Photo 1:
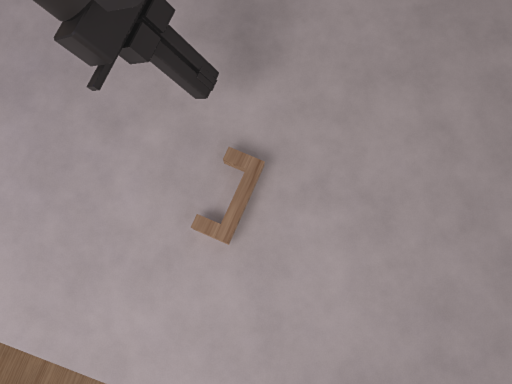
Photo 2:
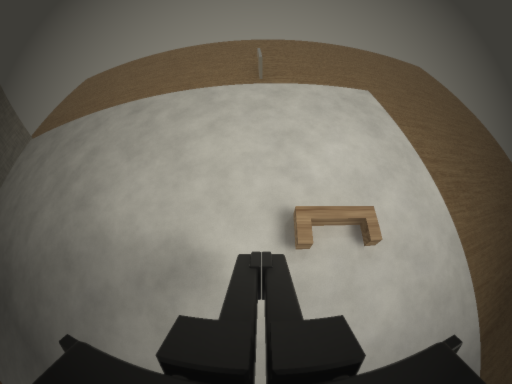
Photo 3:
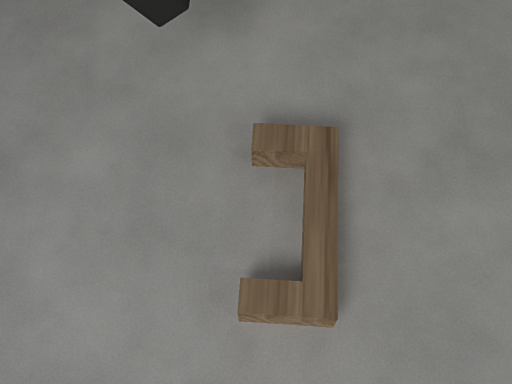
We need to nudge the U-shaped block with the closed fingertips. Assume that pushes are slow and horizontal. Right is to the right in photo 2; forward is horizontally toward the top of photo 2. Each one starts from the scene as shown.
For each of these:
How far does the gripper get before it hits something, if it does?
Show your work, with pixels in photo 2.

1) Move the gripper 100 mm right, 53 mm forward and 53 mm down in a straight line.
Path of the gripper's tip: [261, 267] to [354, 223]
Height above the table: 64 mm to 11 mm
After 122 mm, a finger hits the U-shaped block at [369, 233].
Answer: About 122 mm

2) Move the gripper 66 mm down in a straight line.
Path of the gripper's tip: [261, 267] to [261, 283]
Height above the table: 64 mm to -3 mm
After 57 mm, a finger hits the table at [260, 291].
Answer: About 57 mm

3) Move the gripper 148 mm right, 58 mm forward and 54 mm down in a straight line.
Path of the gripper's tip: [261, 267] to [387, 217]
Height above the table: 64 mm to 10 mm
After 126 mm, a finger hits the U-shaped block at [370, 235].
Answer: About 126 mm
